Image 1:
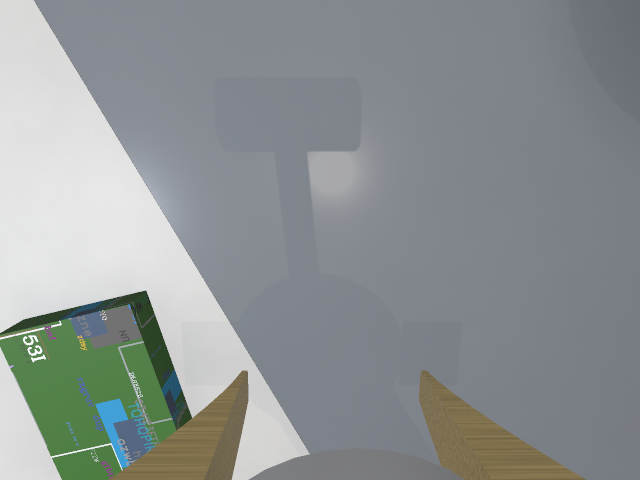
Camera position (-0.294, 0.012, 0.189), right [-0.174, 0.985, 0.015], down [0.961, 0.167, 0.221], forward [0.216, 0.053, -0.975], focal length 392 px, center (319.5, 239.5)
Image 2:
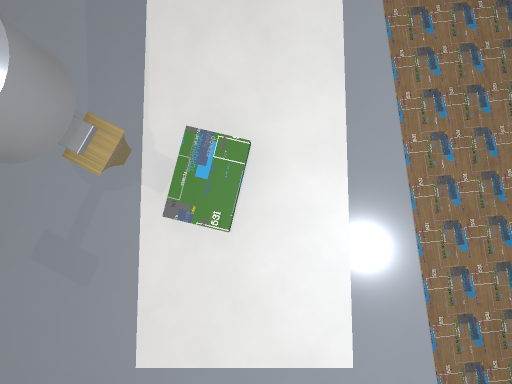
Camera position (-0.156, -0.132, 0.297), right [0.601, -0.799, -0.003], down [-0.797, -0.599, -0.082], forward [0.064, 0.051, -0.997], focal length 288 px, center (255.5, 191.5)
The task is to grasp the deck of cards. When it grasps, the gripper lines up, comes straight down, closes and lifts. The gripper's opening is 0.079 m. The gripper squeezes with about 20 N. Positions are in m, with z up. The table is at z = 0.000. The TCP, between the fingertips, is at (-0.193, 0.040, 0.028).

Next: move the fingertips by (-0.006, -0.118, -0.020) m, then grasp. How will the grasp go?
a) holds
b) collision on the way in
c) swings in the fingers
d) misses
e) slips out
b

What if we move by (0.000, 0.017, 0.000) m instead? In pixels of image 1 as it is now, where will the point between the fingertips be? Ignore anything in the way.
(370, 389)

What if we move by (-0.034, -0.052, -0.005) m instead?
(233, 294)

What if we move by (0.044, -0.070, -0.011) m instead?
(180, 428)

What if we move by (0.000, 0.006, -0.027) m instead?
(343, 356)

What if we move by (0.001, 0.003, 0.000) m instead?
(339, 387)
